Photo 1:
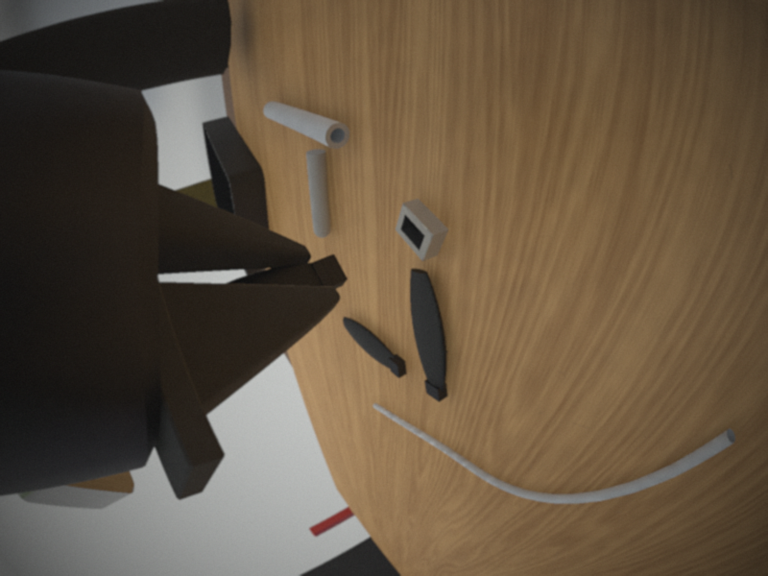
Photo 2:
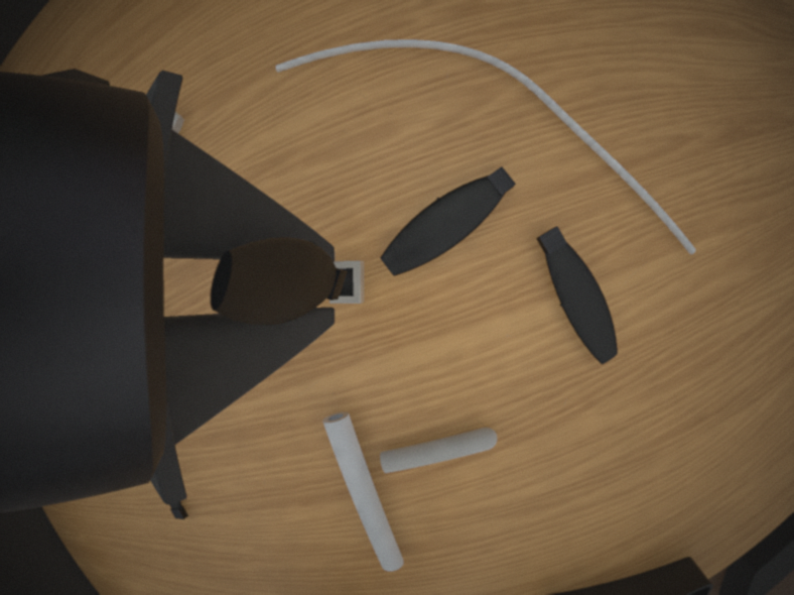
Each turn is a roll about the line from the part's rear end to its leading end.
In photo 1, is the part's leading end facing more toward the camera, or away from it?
Away

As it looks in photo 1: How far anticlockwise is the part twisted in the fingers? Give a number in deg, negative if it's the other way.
-19.0

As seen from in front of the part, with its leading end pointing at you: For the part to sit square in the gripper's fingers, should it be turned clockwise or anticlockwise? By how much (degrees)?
19.0 degrees clockwise

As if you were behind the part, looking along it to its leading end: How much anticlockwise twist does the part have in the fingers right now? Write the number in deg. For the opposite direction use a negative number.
-19.0

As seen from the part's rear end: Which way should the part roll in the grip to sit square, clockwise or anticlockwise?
Anticlockwise
